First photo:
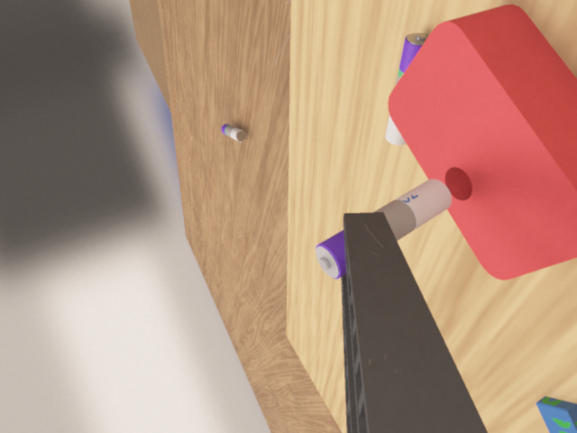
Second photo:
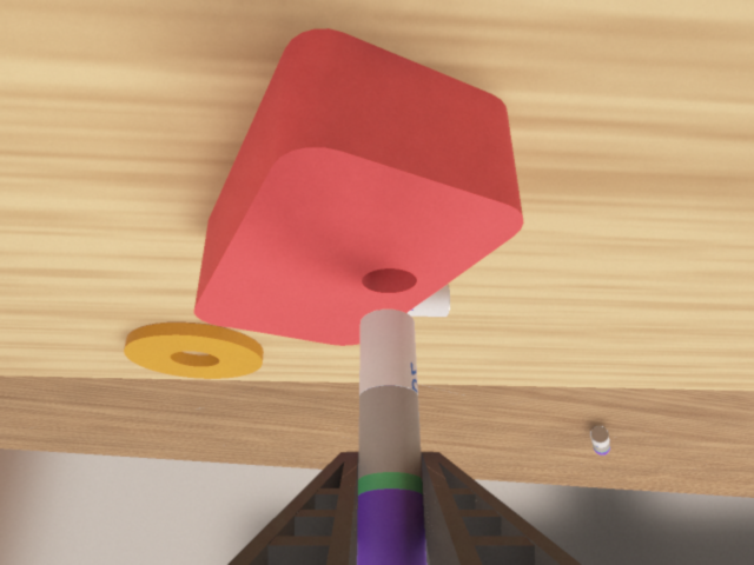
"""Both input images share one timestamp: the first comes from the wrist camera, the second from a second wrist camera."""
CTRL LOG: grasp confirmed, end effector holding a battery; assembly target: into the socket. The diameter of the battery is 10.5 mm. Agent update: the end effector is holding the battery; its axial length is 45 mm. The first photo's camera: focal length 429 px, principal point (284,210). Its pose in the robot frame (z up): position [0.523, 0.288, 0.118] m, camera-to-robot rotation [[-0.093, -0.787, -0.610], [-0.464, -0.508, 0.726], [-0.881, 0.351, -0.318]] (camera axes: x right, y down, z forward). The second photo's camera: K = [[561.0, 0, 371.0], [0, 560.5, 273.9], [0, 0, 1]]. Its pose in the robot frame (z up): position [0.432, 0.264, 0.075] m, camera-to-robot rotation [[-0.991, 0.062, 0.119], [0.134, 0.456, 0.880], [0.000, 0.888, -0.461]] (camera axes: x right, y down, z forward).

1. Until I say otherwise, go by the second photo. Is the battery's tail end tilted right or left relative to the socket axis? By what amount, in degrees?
0°
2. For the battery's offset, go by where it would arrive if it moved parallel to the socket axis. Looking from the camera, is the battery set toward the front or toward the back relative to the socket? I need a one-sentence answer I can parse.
It is set toward the front.
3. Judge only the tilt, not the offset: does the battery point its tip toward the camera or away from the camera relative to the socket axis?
away
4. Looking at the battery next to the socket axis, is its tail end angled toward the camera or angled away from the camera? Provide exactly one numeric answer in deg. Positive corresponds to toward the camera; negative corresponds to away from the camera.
7
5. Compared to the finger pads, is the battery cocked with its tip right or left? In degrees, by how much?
0°
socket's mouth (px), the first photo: (458,183)
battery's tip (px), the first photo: (438,194)
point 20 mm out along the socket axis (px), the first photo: (407,206)
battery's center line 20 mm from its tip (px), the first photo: (391,222)
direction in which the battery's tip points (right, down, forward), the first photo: [0.81, -0.43, 0.40]
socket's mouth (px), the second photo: (389,281)
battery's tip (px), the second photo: (387,321)
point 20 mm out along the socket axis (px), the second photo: (390,377)
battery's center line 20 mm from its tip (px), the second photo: (389,421)
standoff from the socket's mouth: 9.1 mm
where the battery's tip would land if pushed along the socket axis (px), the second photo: (386,279)
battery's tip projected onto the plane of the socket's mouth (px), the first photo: (460,184)
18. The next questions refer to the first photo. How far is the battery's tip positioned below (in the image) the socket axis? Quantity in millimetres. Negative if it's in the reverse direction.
0.4
